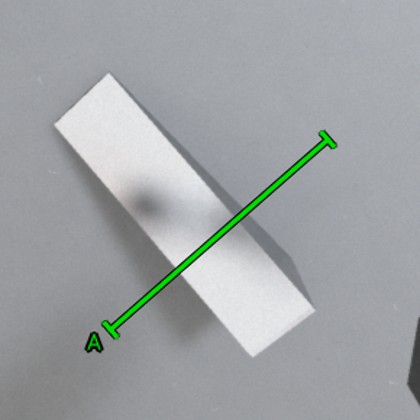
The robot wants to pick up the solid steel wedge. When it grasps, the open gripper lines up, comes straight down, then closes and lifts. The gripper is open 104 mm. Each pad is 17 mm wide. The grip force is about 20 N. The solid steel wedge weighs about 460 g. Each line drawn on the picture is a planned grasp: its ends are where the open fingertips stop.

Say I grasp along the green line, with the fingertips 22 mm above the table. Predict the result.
It's held firmly, and lifts cleanly.
